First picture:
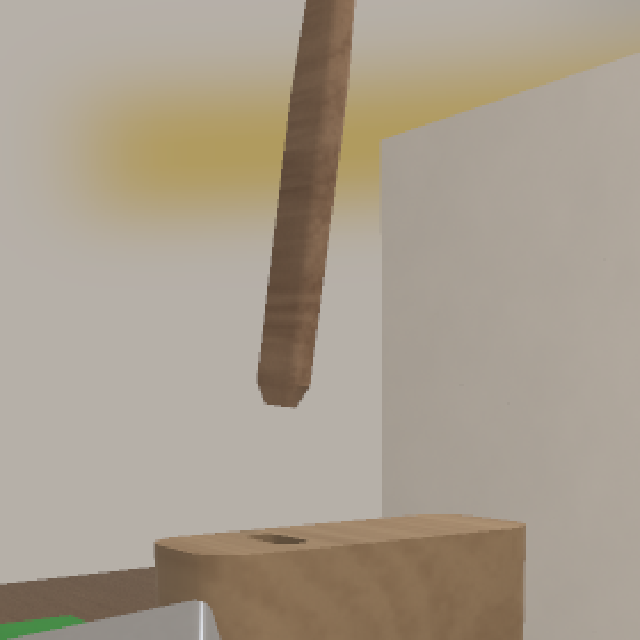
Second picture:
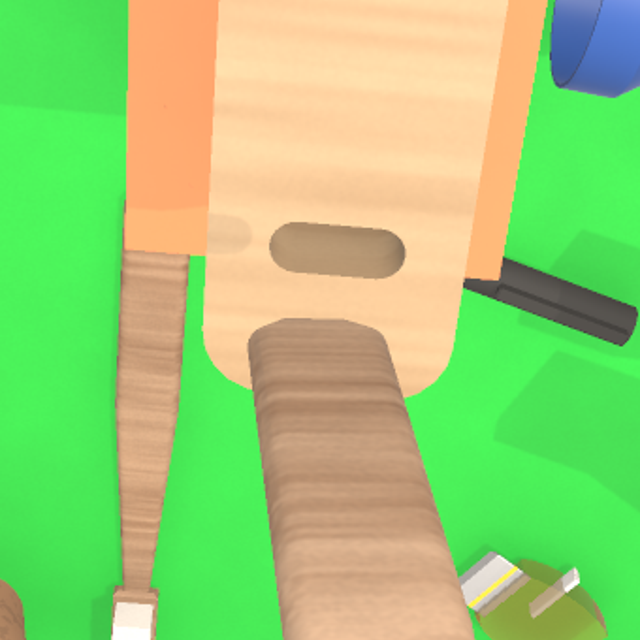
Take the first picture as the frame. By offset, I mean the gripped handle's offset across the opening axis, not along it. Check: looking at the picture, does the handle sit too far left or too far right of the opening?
Too far right

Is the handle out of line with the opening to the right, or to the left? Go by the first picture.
right

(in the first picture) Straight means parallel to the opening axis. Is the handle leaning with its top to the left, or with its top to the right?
Top to the right

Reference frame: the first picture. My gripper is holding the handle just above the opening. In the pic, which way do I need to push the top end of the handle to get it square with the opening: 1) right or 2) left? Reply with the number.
2

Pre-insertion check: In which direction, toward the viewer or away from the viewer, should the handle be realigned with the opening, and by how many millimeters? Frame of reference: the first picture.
Toward the viewer, 4 mm
